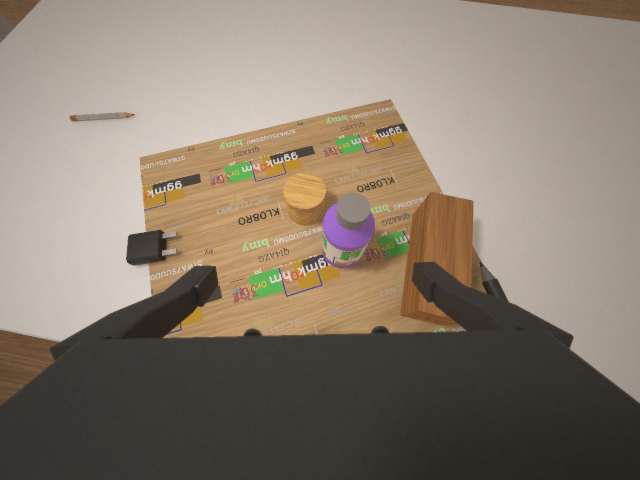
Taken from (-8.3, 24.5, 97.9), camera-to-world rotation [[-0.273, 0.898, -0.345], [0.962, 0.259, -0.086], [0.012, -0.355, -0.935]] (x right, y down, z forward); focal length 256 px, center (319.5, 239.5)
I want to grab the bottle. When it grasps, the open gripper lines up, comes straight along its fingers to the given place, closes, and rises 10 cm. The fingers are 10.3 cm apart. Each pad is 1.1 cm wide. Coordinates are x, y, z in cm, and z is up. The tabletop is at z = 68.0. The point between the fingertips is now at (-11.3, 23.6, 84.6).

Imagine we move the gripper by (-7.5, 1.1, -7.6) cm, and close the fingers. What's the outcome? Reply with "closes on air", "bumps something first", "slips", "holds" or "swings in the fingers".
holds

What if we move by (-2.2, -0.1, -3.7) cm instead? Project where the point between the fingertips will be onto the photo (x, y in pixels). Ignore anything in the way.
(323, 255)

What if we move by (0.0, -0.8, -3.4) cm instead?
(304, 282)

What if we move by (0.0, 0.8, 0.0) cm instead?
(331, 277)

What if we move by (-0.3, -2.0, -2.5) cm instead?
(286, 269)
